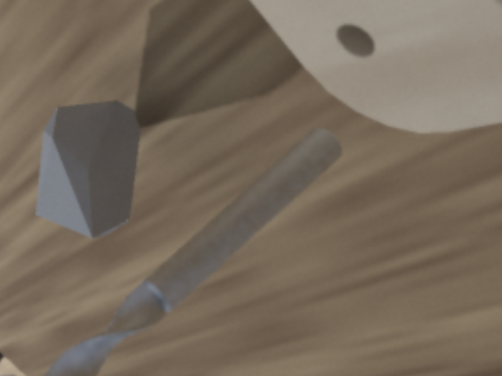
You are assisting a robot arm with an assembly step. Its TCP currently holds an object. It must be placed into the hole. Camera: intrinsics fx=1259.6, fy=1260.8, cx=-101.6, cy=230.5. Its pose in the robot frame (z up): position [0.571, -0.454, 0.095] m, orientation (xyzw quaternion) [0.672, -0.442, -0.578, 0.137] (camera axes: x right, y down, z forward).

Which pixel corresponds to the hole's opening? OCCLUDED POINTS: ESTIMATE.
x=355, y=41
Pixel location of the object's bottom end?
x=329, y=140
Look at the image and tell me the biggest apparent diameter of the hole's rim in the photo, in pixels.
42 px
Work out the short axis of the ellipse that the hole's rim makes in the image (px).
26 px
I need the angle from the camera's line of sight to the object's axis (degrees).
62 degrees
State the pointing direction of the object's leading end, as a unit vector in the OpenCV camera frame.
[0.75, -0.63, 0.20]
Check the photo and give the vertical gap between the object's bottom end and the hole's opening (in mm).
9.2 mm
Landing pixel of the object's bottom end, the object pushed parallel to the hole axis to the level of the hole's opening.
x=384, y=73
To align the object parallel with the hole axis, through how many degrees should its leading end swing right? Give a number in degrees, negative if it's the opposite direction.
-7
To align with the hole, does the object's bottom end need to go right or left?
left
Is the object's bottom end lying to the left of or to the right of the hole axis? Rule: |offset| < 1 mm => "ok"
right
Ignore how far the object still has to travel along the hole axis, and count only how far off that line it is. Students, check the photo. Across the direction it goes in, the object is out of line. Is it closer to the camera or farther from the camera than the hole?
Farther
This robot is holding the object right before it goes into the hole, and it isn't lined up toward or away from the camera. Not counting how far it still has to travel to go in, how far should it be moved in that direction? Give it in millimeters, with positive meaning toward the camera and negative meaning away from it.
+1.4 mm
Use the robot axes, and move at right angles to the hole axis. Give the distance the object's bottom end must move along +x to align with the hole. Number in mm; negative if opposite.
2.0
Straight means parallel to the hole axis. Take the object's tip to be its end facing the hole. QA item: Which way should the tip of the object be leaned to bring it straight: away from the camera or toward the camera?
The tip should be leaned 4° away from the camera.
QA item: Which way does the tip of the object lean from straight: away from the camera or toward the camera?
The tip leans 4° toward the camera.
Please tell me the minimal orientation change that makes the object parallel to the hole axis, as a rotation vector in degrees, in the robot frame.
[8, 3, 0]
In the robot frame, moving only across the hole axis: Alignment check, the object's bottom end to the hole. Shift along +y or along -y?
+y
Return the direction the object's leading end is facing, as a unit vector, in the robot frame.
[0.05, -0.14, -0.99]
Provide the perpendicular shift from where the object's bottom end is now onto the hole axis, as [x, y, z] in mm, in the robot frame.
[2.0, 3.7, 0.0]
